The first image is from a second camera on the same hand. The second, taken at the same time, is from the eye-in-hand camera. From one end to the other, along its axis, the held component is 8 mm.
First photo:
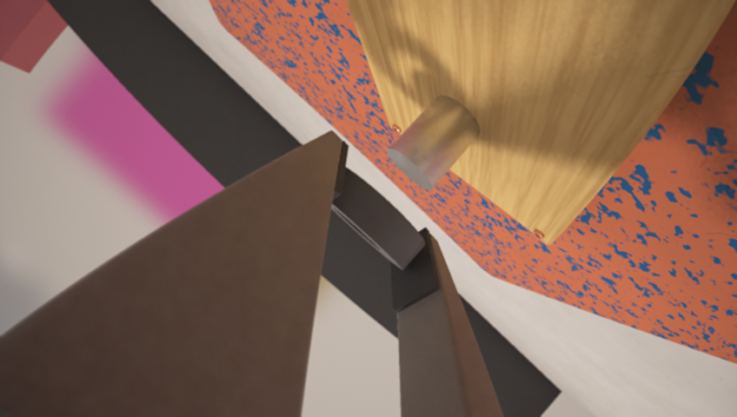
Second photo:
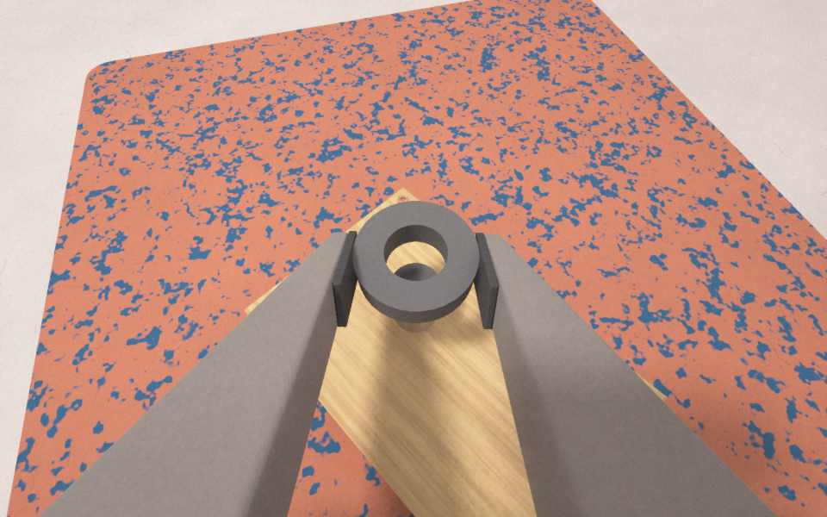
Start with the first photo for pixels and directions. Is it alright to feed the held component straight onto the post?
Yes. It's lined up and straight, so slide it straight on.
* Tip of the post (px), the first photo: [409, 169]
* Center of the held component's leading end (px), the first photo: [378, 203]
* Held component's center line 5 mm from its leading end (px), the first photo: [365, 218]
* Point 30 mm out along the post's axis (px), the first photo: [328, 258]
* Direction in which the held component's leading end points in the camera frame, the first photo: [0.67, -0.74, 0.10]
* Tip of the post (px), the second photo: [415, 285]
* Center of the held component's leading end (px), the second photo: [415, 267]
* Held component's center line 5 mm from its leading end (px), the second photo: [415, 258]
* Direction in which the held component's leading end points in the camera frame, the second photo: [0.00, 0.48, 0.88]
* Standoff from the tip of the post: 12 mm
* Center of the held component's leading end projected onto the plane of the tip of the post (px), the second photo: [415, 286]
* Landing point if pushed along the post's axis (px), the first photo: [409, 169]
